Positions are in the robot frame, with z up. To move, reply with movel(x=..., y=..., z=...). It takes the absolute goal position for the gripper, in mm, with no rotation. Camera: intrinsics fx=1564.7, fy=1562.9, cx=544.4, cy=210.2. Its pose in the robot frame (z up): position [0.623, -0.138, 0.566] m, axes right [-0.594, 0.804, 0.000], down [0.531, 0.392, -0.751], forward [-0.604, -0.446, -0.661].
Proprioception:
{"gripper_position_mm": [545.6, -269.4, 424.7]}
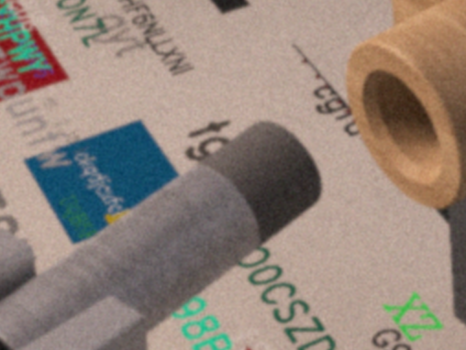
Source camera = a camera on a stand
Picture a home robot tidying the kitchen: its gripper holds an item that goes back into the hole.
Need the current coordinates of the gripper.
[545.6, -269.4, 424.7]
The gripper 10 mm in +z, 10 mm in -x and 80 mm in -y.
movel(x=535.6, y=-349.4, z=434.7)
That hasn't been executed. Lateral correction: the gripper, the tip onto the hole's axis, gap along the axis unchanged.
movel(x=546.5, y=-264.7, z=424.7)
